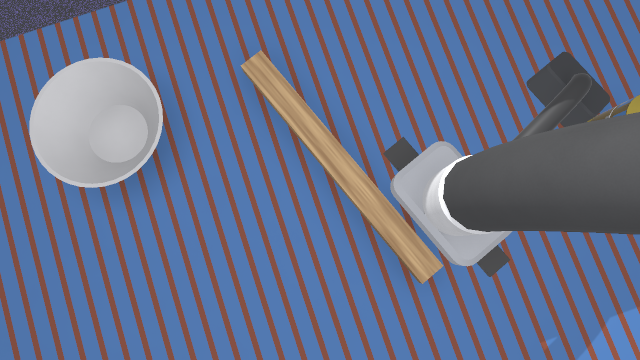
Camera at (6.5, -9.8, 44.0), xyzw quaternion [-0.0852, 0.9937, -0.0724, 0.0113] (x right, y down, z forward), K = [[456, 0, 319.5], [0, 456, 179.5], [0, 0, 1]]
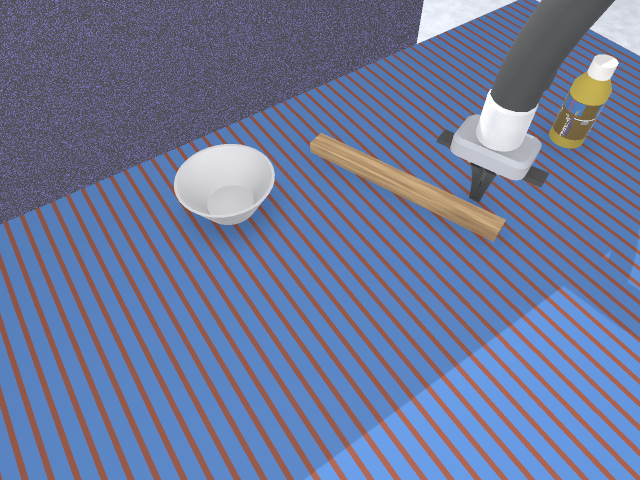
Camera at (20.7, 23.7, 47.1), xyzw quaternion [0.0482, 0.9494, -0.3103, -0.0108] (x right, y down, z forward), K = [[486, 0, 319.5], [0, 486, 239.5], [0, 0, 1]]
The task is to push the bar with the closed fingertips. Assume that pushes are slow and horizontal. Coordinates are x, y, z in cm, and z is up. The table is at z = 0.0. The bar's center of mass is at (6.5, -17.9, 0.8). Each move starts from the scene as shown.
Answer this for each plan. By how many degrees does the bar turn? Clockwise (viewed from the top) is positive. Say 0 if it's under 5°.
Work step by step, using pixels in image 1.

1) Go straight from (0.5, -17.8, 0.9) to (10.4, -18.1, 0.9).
Center of mass: (338, 163)
Path: (400, 174) to (298, 155)
Looking along the push, its line passes 0.1 cm right of the center of mass.
That leaves almost no lever to turn it.
Answer: 0

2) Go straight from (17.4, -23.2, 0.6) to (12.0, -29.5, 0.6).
Center of mass: (338, 163)
Path: (238, 93) to (303, 43)
Looking along the push, its line passes 11.7 cm left of the center of mass.
Pushing on the left turns it clockwise.
Answer: 23

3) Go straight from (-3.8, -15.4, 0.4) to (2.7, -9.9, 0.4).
Center of mass: (338, 163)
Path: (440, 208) to (364, 253)
Looking along the push, its line passes 8.6 cm left of the center of mass.
Pushing on the left turns it clockwise.
Answer: 20

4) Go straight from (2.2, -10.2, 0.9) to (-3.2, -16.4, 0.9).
Center of mass: (338, 163)
Path: (370, 251) to (436, 195)
Looking along the push, its line passes 8.3 cm right of the center of mass.
Pushing on the right turns it counterclockwise.
Answer: -26

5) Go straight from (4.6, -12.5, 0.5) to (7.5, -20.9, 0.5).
Center of mass: (338, 163)
Path: (348, 223) to (332, 132)
The line of the push goes through the center of mass.
That leaves almost no lever to turn it.
Answer: 0
